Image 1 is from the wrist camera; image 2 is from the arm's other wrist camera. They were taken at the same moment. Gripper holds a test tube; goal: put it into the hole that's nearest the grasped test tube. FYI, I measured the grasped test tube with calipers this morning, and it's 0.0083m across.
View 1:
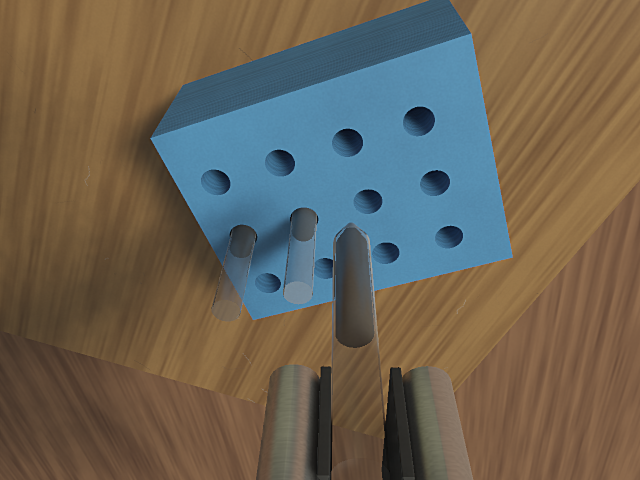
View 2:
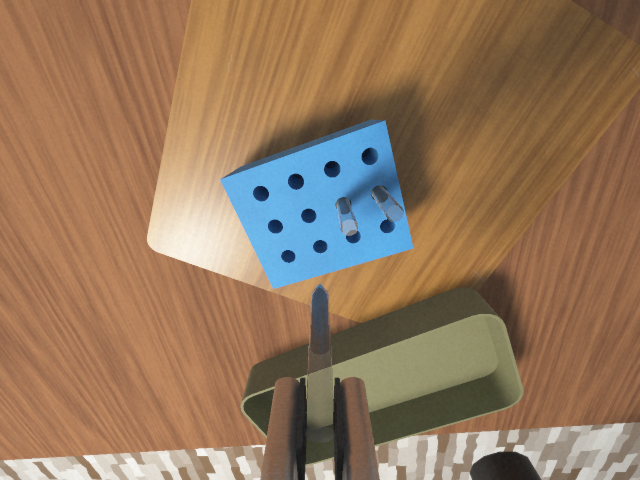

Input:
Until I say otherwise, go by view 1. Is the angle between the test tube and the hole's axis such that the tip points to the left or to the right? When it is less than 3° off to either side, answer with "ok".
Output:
ok
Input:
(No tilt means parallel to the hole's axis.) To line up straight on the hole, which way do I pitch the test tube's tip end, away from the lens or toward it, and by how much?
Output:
Toward the lens, 3°
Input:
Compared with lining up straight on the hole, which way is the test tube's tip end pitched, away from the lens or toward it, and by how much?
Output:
Away from the lens, 3°
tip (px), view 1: [350, 226]
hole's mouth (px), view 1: [347, 143]
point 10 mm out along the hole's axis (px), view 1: [348, 158]
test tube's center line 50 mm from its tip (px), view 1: [356, 386]
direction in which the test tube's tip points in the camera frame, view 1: [0.02, -0.54, 0.84]
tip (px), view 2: [320, 285]
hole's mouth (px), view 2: [320, 246]
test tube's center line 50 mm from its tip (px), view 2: [320, 379]
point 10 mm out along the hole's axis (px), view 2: [320, 253]
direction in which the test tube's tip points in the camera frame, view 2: [0.00, -0.46, 0.89]
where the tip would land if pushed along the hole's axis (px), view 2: [320, 246]
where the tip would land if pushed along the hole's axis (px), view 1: [348, 143]
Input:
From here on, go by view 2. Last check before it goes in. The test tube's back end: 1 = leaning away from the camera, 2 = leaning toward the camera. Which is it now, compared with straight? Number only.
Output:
1
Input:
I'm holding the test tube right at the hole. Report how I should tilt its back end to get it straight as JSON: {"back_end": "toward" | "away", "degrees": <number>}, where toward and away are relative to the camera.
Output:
{"back_end": "toward", "degrees": 3}
